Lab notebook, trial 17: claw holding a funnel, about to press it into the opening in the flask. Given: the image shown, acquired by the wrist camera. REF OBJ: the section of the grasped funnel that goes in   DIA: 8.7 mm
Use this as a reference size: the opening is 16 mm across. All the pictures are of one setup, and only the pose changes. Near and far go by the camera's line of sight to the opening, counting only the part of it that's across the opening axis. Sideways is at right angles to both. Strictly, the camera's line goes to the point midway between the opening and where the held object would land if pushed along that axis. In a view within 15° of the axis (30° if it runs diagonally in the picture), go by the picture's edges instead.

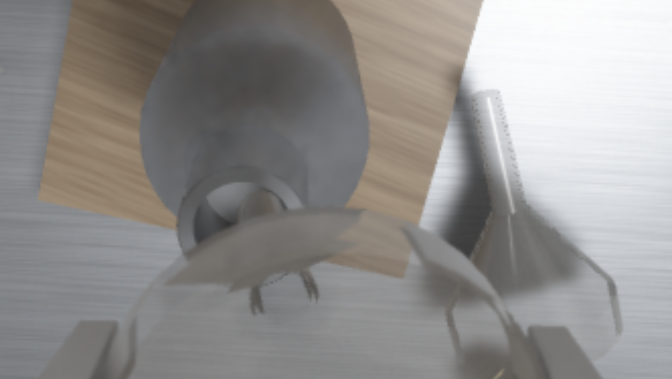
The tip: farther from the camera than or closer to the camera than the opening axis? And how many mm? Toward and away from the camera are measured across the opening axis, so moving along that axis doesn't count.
Closer, 7.0 mm
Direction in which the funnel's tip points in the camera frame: [-0.14, -0.30, 0.94]

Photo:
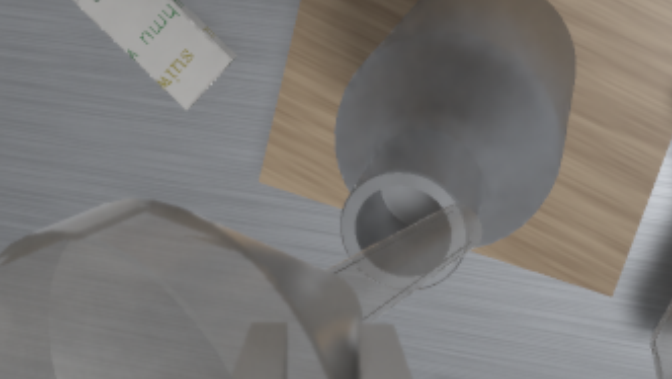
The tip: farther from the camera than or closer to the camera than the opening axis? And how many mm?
Closer, 13.7 mm
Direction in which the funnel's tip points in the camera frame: [0.61, -0.27, 0.75]

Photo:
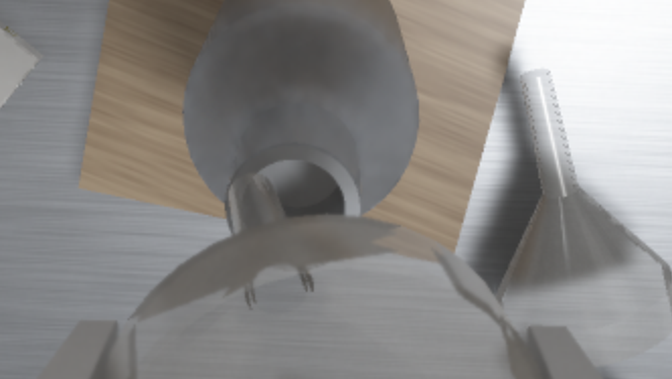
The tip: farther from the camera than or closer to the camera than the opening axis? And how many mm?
Closer, 3.4 mm
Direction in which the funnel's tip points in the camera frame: [-0.16, -0.35, 0.92]

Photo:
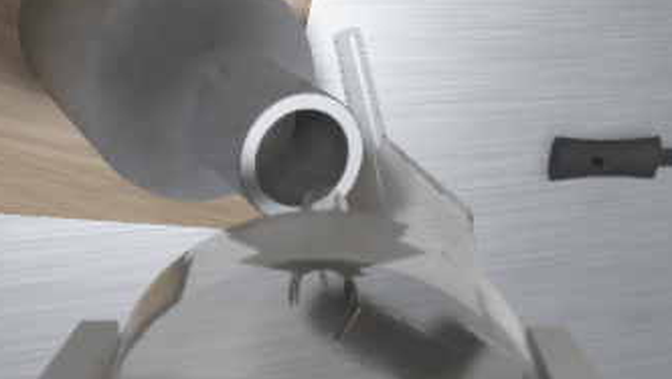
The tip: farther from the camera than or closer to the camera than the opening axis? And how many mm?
Farther, 3.4 mm
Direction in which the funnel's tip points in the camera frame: [0.01, -0.32, 0.95]

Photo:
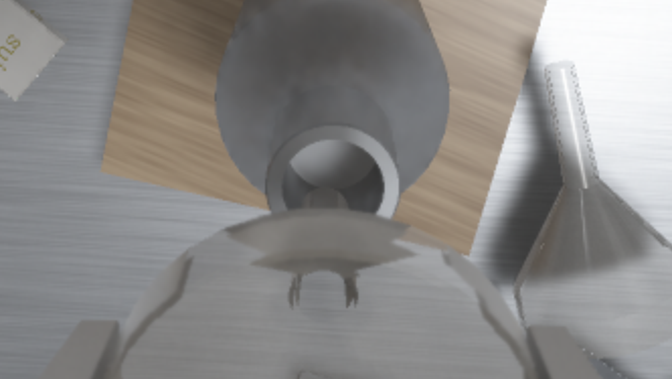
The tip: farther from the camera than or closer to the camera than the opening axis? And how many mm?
Farther, 0.6 mm
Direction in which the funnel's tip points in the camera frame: [0.02, -0.31, 0.95]

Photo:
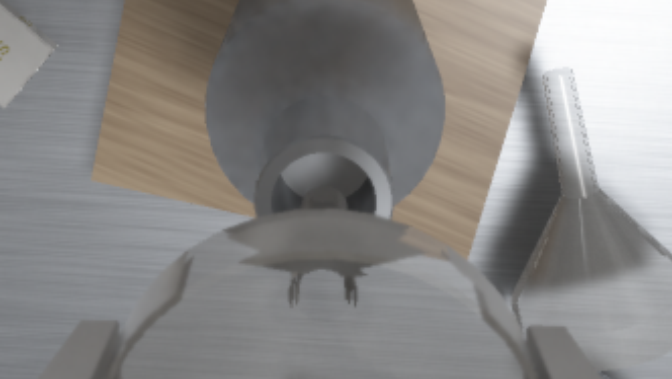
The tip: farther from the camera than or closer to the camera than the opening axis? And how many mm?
0.0 mm
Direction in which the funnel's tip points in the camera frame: [0.01, -0.32, 0.95]

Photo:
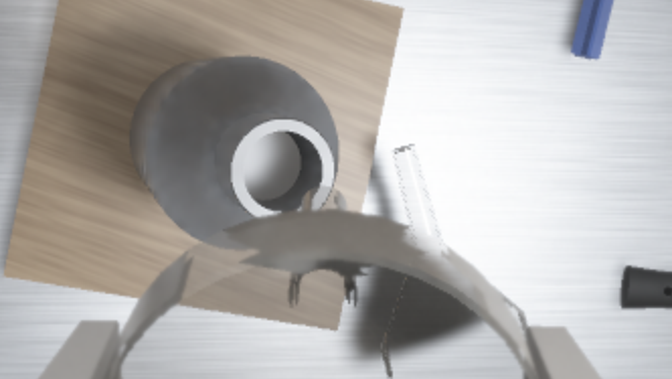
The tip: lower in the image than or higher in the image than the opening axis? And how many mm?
Lower, 0.7 mm
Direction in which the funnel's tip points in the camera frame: [0.01, -0.32, 0.95]

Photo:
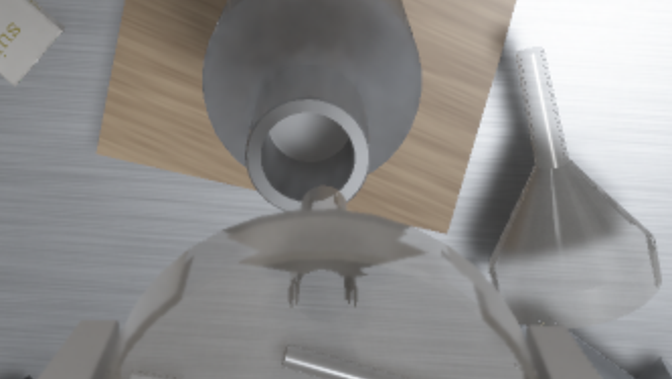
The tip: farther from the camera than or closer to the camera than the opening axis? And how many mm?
Closer, 0.1 mm
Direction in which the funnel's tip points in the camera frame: [0.01, -0.32, 0.95]
